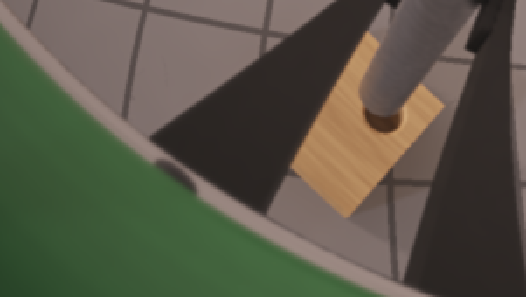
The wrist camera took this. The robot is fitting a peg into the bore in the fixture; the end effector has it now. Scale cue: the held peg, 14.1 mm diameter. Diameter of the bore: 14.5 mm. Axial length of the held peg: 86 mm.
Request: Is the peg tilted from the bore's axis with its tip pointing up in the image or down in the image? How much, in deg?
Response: Down, 9 degrees
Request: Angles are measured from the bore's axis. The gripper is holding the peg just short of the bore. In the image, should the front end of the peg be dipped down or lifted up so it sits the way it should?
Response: up
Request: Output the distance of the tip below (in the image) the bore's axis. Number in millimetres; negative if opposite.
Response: 5
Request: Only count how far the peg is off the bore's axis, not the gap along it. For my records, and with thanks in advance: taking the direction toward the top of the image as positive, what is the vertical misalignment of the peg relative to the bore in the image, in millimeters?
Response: -5 mm
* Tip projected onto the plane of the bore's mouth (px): [366, 120]
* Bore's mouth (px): [384, 112]
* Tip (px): [382, 93]
